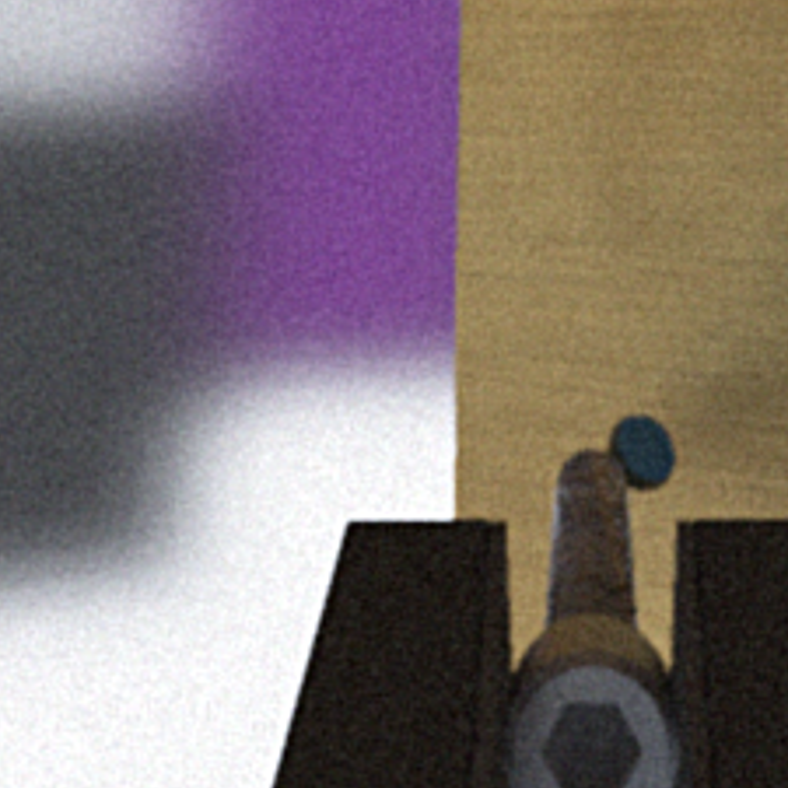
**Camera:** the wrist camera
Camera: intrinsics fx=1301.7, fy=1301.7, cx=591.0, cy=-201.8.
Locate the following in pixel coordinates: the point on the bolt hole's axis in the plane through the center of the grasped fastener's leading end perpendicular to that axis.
(597, 494)
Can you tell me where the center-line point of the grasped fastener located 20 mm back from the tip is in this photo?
(591, 614)
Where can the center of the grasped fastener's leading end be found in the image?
(591, 484)
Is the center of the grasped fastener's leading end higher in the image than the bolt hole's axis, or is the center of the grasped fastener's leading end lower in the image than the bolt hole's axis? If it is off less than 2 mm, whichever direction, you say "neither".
neither
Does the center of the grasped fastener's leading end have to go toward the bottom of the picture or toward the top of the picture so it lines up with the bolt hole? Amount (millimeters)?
1 mm down
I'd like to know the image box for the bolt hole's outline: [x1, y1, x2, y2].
[607, 414, 675, 492]
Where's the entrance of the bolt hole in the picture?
(640, 453)
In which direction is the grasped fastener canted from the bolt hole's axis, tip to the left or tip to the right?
left
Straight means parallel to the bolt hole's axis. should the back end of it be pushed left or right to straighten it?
left
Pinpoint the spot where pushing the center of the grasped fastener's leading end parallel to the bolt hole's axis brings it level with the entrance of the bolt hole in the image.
(635, 444)
